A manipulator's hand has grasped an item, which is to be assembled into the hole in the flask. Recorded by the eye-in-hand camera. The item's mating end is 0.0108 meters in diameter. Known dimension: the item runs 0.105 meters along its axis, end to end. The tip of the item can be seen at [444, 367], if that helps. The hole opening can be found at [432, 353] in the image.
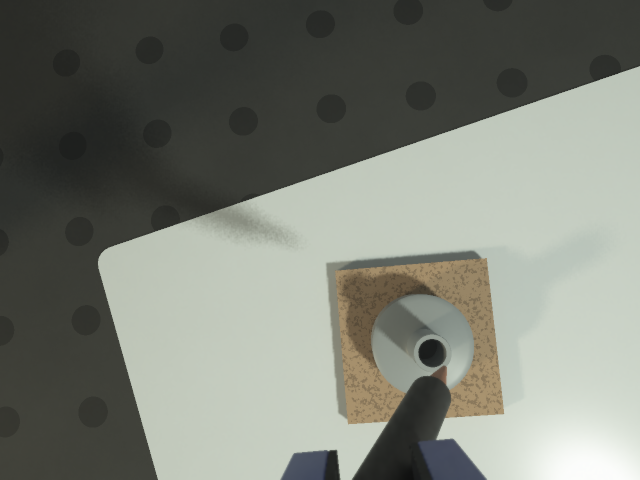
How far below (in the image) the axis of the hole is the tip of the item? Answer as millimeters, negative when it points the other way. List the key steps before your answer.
Leading end at [444, 367], hole at [432, 353]
Gap along the axis ≈ 41.3 mm
Pushed straight in, it lands at [429, 354]
Its miss has a component of 1.6 px down in the image
Scale that way ≈ 2.07 px/mm
Offset = 1.6 / 2.07 = 0.8 mm
Answer: +0.8
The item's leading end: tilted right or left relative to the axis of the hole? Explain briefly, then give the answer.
Leading end at [444, 367]
50 mm back along its center line: [418, 418]
If it were straight, that would be at [472, 392]
The difference has a component of 52.3 px left
At about 3.19 px/mm, that's 52.3 / 3.19 = 16.4 mm
Its rear end leans asin(16.4 / 50) = 19° that way, so its leading end points right
Answer: right
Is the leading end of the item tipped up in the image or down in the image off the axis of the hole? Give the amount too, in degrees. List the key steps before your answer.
Leading end at [444, 367]
50 mm back along its center line: [418, 418]
If it were straight, that would be at [472, 392]
The difference has a component of 29.1 px down in the image
At about 3.23 px/mm, that's 29.1 / 3.23 = 9.0 mm
Its rear end leans asin(9.0 / 50) = 10° that way, so its leading end points up in the image
Answer: 10 degrees up
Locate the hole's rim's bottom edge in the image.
[432, 367]
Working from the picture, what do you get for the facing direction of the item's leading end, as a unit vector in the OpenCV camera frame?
[0.39, -0.10, 0.92]
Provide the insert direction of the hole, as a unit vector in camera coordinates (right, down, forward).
[0.07, 0.09, 0.99]
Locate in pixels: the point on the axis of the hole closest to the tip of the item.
[447, 366]
